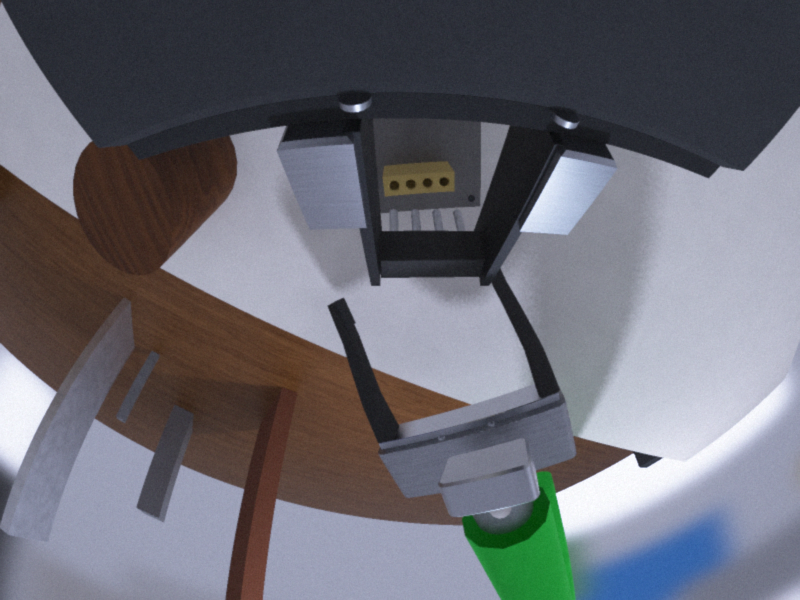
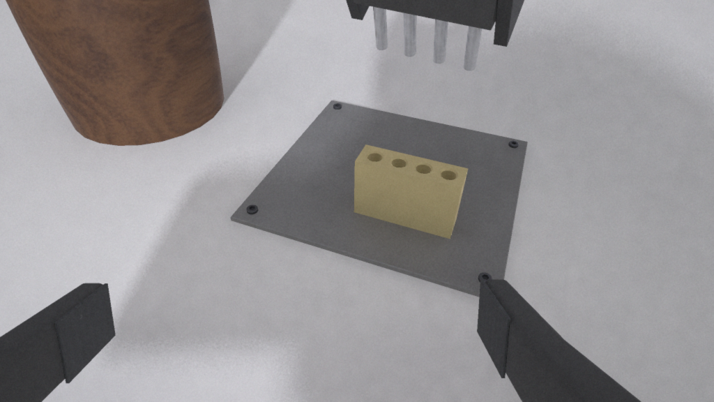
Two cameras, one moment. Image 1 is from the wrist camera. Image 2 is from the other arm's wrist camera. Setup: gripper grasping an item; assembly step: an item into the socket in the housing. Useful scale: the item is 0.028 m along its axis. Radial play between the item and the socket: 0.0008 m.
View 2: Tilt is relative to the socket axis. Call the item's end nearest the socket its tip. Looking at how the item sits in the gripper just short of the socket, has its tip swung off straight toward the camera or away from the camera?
Its tip has swung 17° away from the camera.

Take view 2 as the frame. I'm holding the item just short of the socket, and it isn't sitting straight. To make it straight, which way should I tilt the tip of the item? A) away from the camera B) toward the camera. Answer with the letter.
B

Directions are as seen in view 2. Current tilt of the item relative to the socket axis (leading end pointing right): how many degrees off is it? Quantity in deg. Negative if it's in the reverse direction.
4

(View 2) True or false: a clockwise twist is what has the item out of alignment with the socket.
True

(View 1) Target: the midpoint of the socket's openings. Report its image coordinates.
(419, 183)

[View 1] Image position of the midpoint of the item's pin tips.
(425, 212)

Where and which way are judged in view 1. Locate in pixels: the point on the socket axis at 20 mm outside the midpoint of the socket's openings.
(422, 197)

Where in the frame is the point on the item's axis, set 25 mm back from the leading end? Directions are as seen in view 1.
(431, 262)

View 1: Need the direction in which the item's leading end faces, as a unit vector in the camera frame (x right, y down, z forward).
[-0.03, -0.83, 0.56]

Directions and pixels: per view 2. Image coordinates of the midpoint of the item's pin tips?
(424, 56)

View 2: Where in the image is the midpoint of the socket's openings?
(411, 165)

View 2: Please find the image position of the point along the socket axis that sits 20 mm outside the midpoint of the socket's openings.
(418, 108)

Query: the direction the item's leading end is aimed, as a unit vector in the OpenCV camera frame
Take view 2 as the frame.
[0.10, 0.53, 0.84]

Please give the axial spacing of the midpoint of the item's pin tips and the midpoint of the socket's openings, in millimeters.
35.6 mm

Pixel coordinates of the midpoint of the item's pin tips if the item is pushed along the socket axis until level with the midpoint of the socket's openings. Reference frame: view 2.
(410, 165)

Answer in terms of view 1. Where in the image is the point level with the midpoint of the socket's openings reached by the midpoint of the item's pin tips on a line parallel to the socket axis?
(419, 184)
